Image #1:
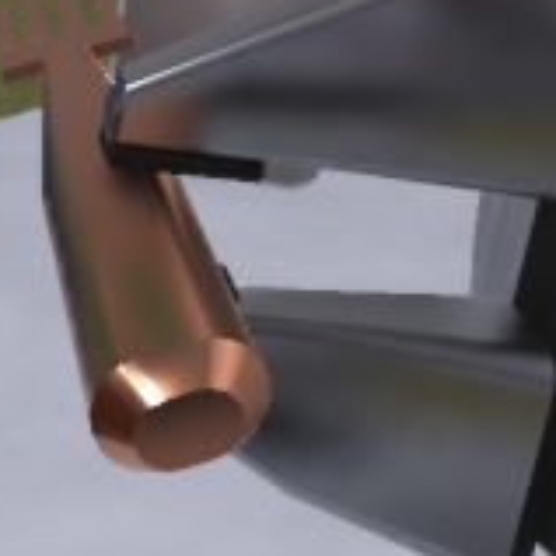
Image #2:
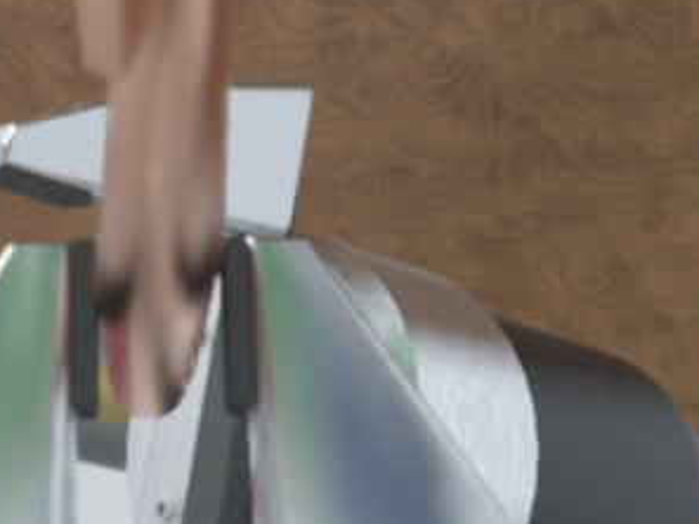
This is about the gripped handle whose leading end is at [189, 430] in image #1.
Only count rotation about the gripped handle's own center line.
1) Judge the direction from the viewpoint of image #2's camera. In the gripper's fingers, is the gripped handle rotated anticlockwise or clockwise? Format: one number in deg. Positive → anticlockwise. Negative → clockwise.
-24
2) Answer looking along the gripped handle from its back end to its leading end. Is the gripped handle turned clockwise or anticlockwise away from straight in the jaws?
clockwise
